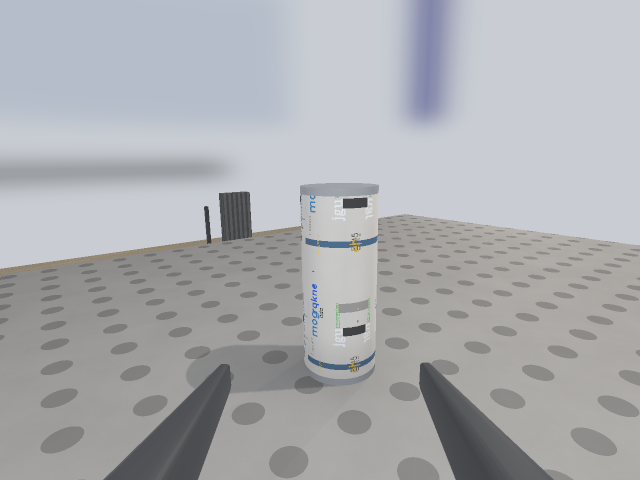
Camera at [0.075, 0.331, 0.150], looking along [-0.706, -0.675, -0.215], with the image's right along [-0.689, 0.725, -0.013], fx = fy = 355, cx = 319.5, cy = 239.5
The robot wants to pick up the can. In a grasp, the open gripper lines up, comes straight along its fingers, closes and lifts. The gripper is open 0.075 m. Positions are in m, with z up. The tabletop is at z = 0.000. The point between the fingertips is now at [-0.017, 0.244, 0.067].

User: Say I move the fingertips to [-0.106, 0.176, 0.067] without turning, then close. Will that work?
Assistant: Yes.

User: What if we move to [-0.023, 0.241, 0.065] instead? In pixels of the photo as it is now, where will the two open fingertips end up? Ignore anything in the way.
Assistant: [237, 370] and [418, 369]

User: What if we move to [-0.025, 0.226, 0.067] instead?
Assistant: [223, 352] and [390, 350]

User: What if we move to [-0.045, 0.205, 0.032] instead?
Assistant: [238, 382] and [375, 381]

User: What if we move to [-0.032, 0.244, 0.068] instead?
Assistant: [259, 359] and [436, 357]

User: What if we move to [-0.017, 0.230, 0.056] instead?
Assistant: [213, 386] and [387, 384]

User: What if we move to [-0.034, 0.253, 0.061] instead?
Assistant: [276, 379] and [456, 377]

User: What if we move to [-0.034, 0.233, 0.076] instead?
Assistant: [248, 332] and [416, 330]

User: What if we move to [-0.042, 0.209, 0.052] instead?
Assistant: [235, 354] and [378, 353]
